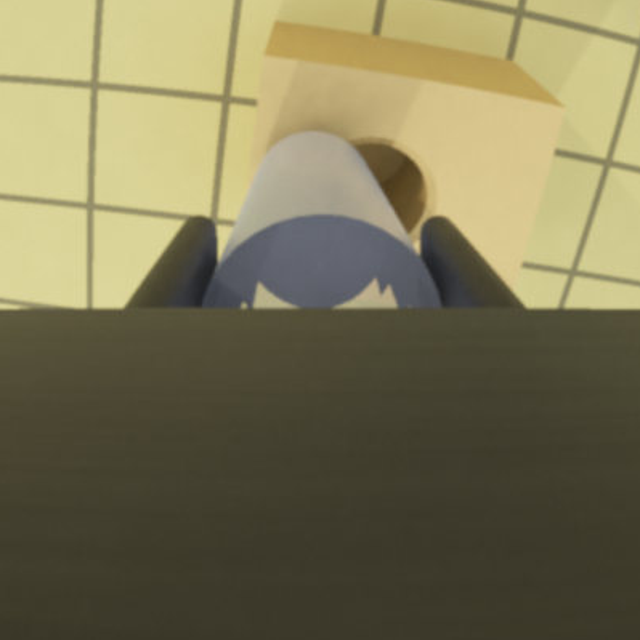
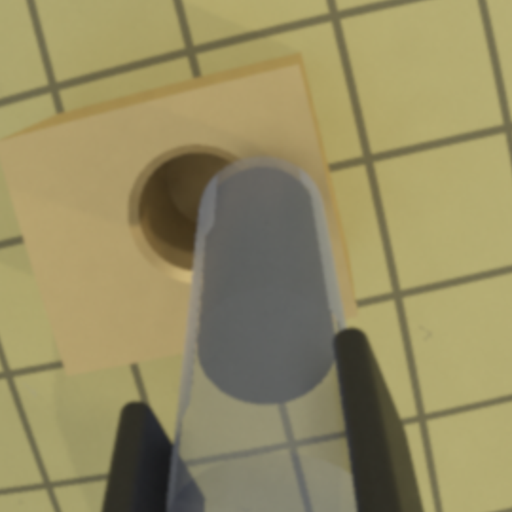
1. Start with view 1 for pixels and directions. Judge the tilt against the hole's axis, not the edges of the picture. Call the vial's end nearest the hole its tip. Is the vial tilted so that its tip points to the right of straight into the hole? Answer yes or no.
no
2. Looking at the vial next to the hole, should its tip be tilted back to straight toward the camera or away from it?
Its tip should be tilted back toward the camera.
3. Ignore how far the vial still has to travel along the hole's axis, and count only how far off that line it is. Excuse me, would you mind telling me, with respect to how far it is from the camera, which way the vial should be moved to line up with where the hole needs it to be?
Farther from the camera
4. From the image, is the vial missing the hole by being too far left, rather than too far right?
Yes
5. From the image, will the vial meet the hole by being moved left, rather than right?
No
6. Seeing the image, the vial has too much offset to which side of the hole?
The left
